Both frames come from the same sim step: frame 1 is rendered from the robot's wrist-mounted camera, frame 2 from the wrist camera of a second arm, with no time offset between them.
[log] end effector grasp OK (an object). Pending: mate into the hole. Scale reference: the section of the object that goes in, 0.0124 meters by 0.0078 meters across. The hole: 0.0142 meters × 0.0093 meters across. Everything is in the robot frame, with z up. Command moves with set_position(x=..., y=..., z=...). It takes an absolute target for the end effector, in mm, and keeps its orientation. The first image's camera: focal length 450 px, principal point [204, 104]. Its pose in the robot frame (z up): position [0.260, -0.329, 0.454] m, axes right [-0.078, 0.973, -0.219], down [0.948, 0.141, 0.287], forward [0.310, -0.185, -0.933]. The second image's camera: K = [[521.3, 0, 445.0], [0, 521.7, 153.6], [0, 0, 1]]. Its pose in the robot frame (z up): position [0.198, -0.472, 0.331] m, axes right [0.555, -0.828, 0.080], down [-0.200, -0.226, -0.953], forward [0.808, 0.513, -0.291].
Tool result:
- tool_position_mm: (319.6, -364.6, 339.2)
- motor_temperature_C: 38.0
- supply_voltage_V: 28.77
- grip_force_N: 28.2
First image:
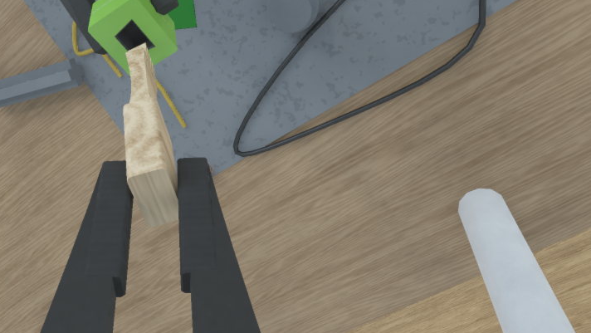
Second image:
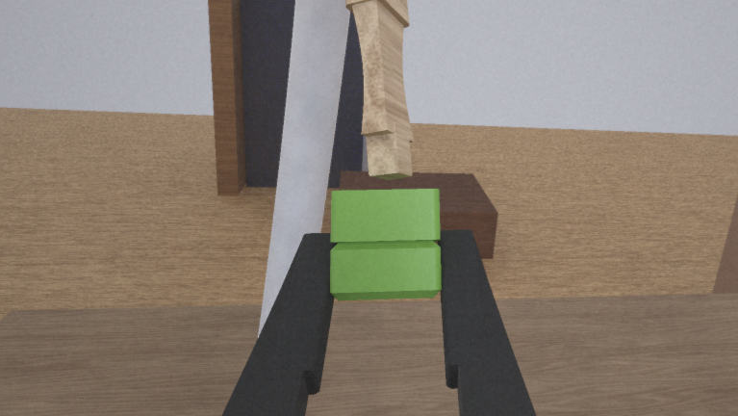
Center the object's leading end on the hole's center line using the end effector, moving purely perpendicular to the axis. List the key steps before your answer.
Now at (319.6, -364.6, 339.2)
Move by (-4.4, -2.2, 2.5)
x: 319.6 - 4.4 = 315.2
y: -364.6 - 2.2 = -366.8
z: 339.2 + 2.5 = 341.7
Answer: set_position(x=315.2, y=-366.8, z=341.7)

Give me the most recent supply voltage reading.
28.77 V
